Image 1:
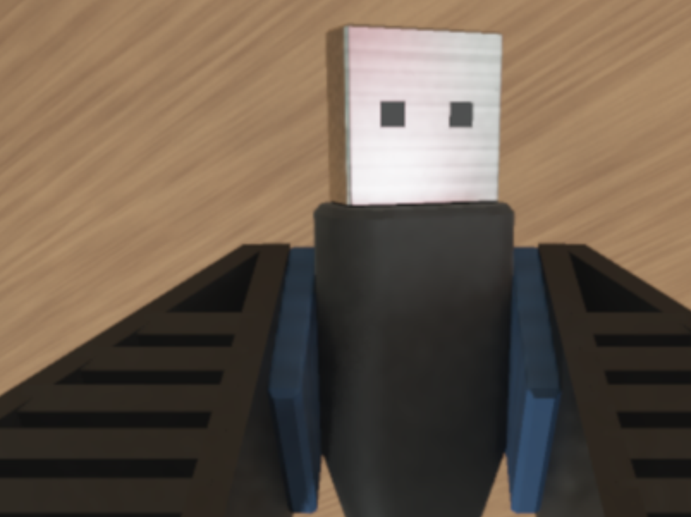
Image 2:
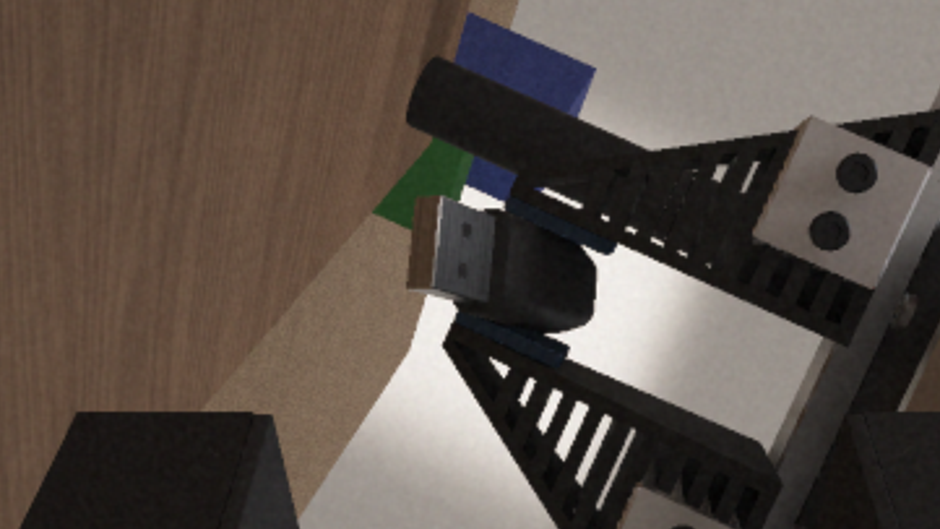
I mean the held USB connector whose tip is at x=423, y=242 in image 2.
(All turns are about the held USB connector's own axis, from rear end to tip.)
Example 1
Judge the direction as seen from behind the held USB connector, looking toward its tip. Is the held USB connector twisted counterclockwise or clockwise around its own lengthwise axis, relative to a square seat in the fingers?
Clockwise

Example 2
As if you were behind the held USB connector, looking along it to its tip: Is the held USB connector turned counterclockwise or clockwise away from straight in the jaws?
Clockwise

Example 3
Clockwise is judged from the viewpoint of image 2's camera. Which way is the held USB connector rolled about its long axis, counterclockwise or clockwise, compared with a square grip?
Counterclockwise
